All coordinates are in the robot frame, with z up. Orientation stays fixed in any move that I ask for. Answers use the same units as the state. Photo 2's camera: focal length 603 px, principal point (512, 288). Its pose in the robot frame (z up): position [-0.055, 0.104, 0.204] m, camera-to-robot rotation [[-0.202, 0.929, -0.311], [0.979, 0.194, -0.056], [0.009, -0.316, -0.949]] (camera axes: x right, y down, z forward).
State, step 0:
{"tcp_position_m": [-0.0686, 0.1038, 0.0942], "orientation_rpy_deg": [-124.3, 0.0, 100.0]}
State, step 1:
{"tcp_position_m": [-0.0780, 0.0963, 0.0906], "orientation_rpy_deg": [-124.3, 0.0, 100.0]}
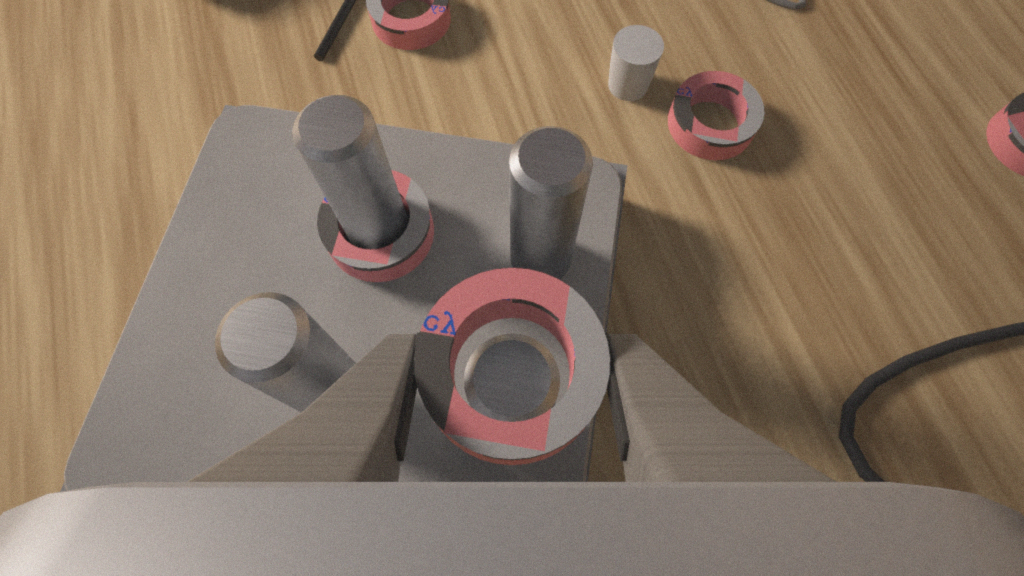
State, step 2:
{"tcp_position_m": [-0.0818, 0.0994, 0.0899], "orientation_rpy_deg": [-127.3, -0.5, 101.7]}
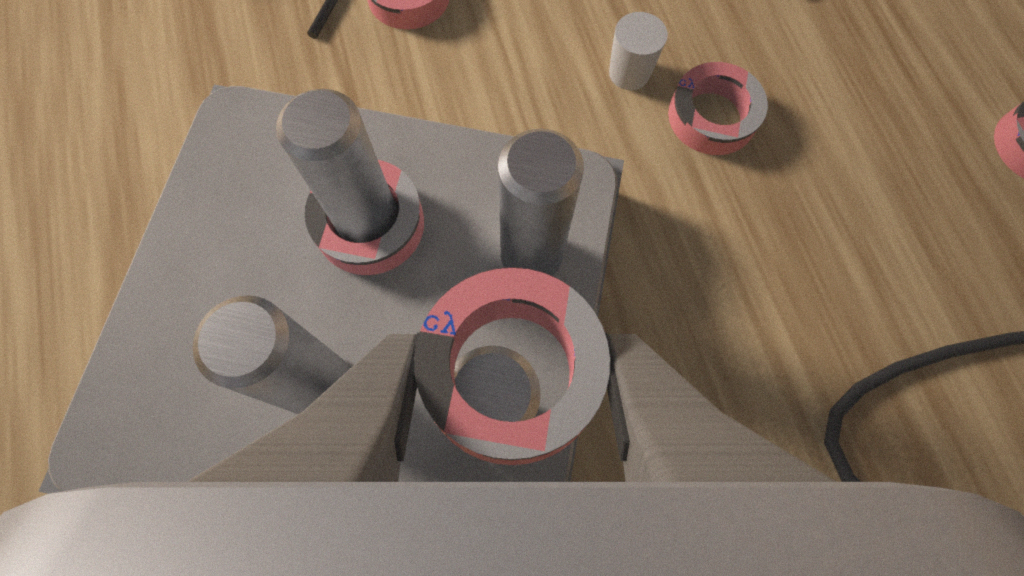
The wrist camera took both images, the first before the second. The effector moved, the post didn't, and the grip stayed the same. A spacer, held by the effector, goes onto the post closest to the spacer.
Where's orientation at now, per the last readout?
[-127.3, -0.5, 101.7]

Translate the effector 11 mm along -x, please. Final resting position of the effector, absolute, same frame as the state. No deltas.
[-0.0928, 0.0994, 0.0899]
